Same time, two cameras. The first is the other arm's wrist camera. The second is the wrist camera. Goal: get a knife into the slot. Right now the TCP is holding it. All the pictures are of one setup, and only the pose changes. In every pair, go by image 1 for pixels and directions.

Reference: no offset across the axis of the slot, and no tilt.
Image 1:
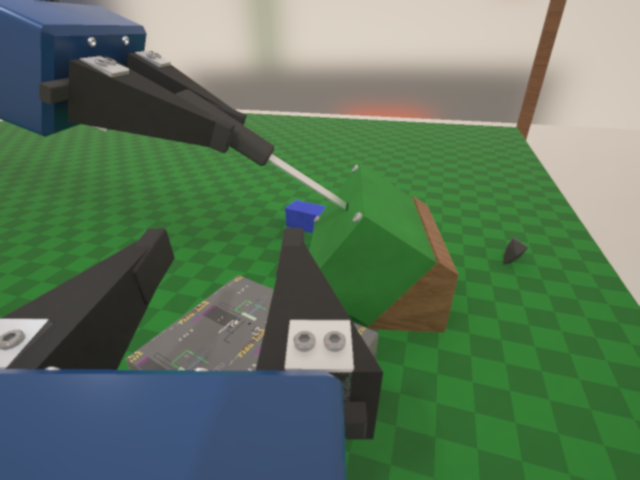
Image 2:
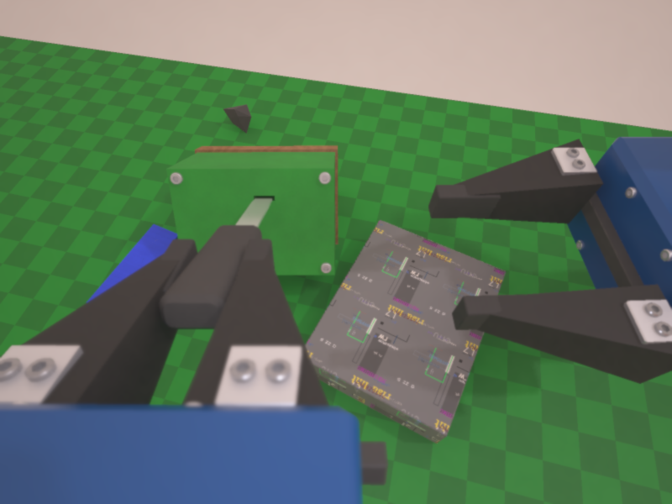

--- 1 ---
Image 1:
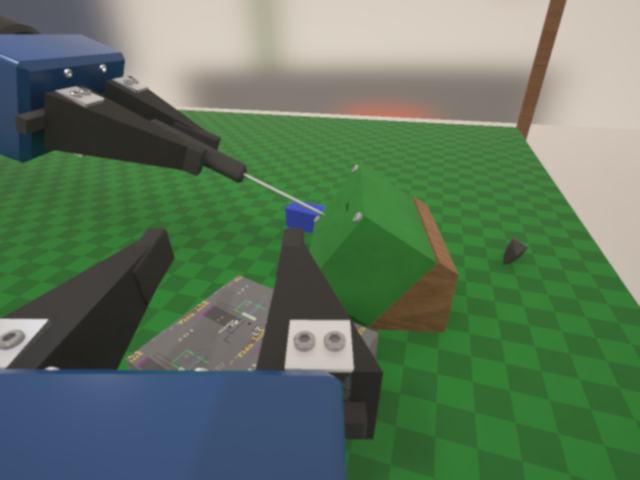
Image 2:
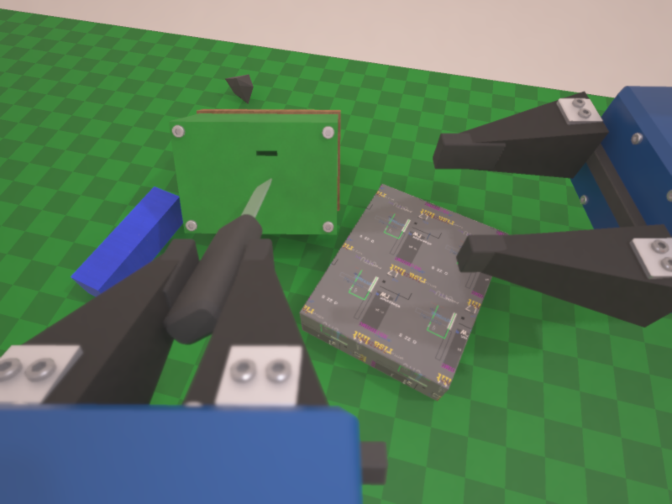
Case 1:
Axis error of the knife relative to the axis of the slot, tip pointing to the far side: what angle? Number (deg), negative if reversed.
-3
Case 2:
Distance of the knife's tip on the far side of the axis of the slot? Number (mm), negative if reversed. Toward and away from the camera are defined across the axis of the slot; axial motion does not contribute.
6.4
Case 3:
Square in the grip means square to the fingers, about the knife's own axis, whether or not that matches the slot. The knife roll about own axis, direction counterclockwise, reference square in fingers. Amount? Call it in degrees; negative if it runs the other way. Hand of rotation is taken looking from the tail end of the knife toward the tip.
32
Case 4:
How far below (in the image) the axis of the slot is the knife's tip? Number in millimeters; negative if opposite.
13.9
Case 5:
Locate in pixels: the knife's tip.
(323, 214)
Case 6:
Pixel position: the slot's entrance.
(347, 207)
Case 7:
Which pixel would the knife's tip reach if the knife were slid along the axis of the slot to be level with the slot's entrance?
(334, 222)

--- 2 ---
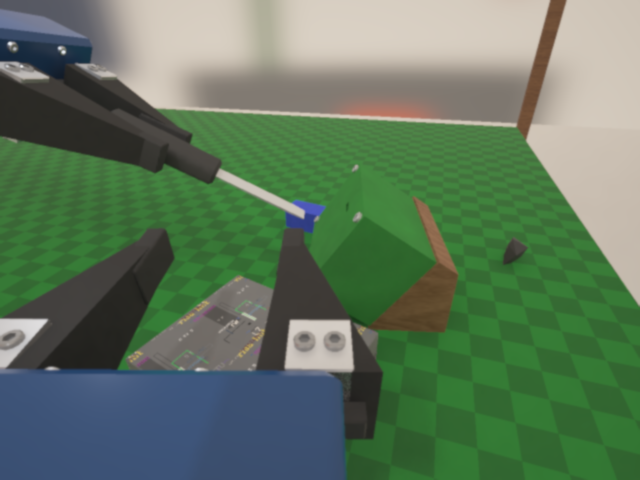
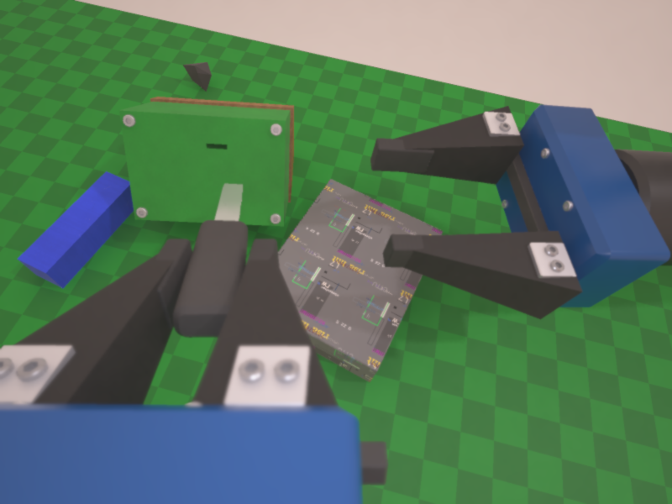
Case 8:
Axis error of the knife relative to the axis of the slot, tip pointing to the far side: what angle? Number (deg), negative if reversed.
4
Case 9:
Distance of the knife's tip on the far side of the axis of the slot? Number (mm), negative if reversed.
-6.2
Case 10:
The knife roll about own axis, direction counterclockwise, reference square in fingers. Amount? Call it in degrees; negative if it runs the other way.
-7
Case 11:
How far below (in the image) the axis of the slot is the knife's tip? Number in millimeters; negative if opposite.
20.8
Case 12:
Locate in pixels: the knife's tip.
(304, 214)
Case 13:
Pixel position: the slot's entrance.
(347, 207)
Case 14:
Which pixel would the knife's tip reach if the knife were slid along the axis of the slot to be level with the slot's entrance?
(333, 233)

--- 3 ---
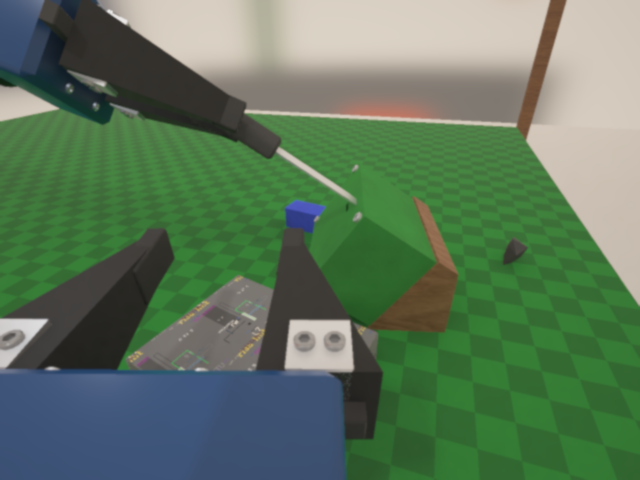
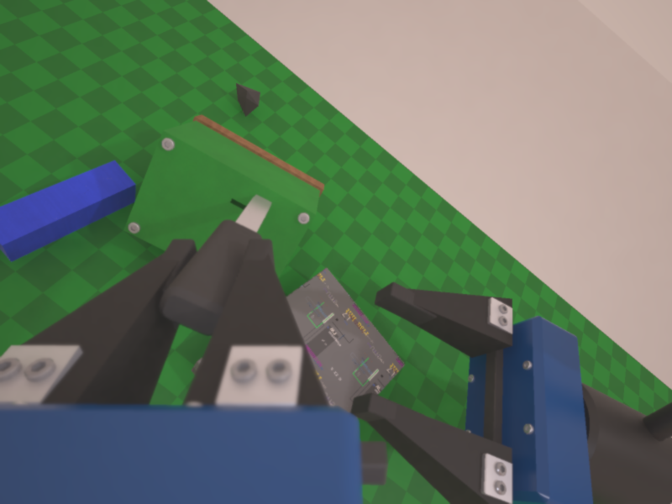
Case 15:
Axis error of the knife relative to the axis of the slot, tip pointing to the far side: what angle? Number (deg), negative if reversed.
0
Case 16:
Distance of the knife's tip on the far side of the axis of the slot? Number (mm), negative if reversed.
-13.5
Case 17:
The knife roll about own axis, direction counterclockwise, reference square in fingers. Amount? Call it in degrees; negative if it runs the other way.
-29
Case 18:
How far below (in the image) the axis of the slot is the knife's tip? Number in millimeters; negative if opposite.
-6.5
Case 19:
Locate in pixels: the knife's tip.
(356, 202)
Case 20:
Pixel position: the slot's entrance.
(347, 207)
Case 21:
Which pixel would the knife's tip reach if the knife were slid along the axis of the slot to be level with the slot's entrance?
(356, 202)

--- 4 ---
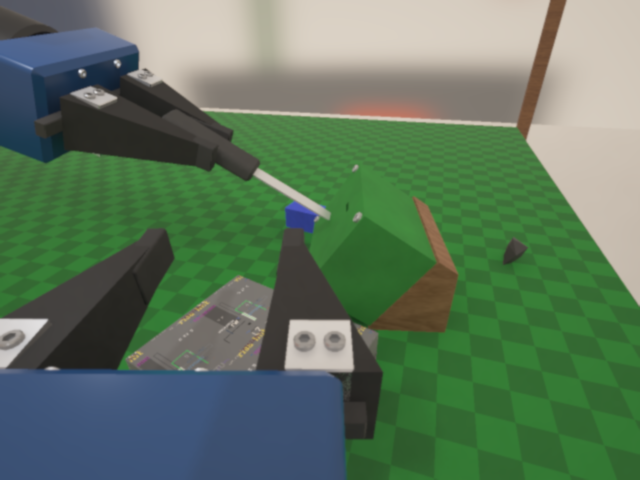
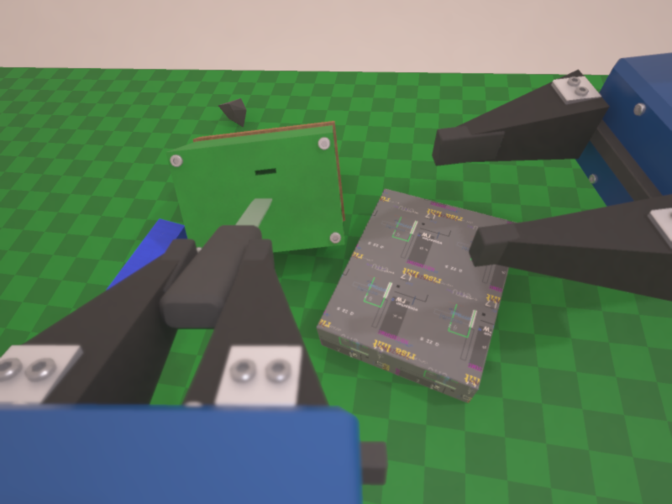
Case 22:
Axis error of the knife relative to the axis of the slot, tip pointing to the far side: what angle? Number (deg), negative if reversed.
-2
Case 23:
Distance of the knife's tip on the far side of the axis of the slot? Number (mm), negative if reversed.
8.6
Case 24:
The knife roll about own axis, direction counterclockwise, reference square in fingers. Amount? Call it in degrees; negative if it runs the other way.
0
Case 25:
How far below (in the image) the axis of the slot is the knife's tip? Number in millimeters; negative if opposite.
12.7
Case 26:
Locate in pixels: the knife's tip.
(329, 216)
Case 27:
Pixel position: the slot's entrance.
(347, 207)
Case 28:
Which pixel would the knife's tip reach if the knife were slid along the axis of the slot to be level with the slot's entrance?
(335, 220)
